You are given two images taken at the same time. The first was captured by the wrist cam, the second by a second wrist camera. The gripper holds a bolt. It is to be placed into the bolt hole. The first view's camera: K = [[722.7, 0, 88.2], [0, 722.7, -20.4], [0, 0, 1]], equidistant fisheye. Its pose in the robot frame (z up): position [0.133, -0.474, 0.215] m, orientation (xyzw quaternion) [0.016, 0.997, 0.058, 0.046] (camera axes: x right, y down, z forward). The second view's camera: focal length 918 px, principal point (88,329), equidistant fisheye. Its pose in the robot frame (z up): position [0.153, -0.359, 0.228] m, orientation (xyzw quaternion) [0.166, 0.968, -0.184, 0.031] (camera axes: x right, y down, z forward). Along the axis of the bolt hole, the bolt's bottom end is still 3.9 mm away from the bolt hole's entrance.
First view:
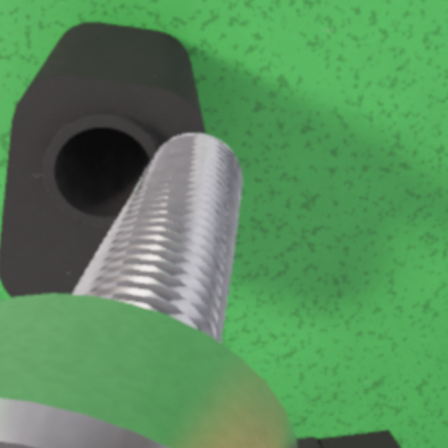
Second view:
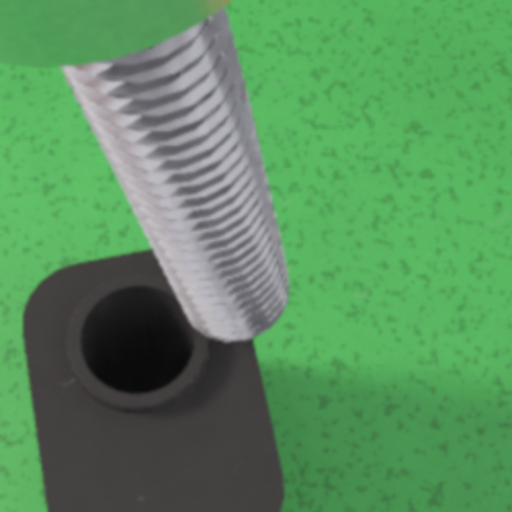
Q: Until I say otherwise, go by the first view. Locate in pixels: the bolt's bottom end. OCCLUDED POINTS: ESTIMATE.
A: (195,176)

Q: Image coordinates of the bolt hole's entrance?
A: (102,173)

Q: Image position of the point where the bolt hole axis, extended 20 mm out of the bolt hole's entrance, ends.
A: (95,212)

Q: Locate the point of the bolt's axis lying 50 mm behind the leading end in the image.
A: (159,280)

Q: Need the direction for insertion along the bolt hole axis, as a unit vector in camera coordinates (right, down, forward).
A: [0.09, -0.12, 0.99]

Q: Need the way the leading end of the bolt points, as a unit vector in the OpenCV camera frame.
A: [0.24, -0.04, 0.97]

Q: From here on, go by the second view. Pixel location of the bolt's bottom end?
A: (236,292)

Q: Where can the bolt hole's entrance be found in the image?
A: (137,338)

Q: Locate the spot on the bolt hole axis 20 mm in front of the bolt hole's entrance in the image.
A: (128,297)

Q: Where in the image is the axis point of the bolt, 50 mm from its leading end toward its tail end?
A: (182,142)

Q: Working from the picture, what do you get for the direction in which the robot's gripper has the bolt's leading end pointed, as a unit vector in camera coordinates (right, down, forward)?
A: [0.28, 0.36, 0.89]

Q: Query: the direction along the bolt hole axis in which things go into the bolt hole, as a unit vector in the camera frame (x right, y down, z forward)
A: [0.12, 0.35, 0.93]

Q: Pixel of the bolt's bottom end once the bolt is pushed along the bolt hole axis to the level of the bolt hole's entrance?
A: (236,301)

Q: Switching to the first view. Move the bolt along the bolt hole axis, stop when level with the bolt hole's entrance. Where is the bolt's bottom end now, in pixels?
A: (194,169)

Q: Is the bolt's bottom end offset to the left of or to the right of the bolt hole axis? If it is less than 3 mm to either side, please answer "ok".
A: Right

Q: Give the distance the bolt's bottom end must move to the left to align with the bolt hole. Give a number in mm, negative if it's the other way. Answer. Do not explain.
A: 19.5

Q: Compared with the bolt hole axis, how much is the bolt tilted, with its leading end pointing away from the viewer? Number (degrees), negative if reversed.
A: 4

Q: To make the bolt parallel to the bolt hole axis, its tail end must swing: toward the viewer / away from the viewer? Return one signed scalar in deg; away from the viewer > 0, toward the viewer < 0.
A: 4

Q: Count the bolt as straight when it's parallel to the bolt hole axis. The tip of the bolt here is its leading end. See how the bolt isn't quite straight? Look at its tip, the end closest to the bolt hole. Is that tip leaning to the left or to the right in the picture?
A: Right

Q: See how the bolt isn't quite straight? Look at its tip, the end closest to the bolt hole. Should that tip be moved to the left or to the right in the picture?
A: Left

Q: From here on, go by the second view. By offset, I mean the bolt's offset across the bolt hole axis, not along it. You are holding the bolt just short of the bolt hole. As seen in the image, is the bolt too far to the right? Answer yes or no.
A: Yes

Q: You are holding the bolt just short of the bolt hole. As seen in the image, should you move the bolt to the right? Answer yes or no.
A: No
